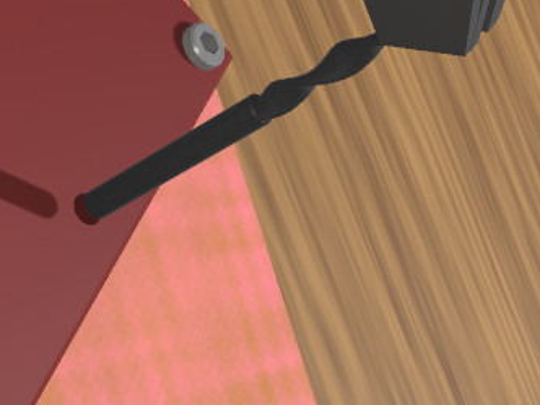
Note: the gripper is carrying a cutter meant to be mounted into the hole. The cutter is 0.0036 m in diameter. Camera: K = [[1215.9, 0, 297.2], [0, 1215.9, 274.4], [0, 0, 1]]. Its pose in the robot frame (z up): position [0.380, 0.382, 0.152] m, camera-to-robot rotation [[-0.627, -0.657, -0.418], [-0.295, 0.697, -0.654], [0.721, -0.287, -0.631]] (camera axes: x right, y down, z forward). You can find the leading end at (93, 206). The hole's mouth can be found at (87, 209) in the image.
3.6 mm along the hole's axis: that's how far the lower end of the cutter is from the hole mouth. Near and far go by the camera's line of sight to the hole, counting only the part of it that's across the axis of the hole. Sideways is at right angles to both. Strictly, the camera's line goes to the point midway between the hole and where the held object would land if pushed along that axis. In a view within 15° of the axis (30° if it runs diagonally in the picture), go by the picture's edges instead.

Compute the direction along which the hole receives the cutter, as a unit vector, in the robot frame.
[0.00, 0.00, -1.00]

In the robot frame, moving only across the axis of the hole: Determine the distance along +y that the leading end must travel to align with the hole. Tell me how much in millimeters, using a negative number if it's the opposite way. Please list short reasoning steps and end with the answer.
Move down in the image ≈ 0.0 mm, along [-0.92, 0.39, 0.00]
Move farther from the camera ≈ 2.3 mm, along [-0.39, -0.92, 0.00]
y: 0.0 × 0.39 + 2.3 × -0.92 = -2.1 mm
Answer: -2.1

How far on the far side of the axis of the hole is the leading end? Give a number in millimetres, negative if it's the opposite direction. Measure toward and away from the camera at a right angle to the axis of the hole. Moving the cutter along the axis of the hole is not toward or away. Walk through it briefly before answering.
Leading end at (93, 206), hole at (87, 209)
Gap along the axis ≈ 3.6 mm
Pushed straight in, it lands at (75, 215)
Its miss has a component of 14.0 px closer to the camera
Scale that way ≈ 6.17 px/mm
Offset = 14.0 / 6.17 = 2.3 mm
Answer: -2.3

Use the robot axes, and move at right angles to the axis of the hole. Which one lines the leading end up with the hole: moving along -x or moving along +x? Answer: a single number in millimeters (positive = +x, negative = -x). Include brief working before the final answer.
Move down in the image ≈ 0.0 mm, along [-0.92, 0.39, 0.00]
Move farther from the camera ≈ 2.3 mm, along [-0.39, -0.92, 0.00]
x: 0.0 × -0.92 + 2.3 × -0.39 = -0.9 mm
Answer: -0.9

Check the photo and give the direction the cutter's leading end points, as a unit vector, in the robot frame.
[-0.01, 0.07, -1.00]

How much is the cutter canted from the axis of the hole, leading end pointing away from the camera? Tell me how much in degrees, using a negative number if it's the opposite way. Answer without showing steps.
-4

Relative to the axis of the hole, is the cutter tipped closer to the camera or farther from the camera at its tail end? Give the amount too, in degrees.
Farther, 4 degrees

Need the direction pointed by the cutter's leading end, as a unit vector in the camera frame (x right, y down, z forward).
[-0.74, 0.34, 0.59]

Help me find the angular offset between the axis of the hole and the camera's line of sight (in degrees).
43 degrees

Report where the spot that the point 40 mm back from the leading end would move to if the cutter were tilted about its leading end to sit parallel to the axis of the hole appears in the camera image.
(349, 72)

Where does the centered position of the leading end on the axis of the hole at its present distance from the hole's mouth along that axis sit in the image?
(106, 199)
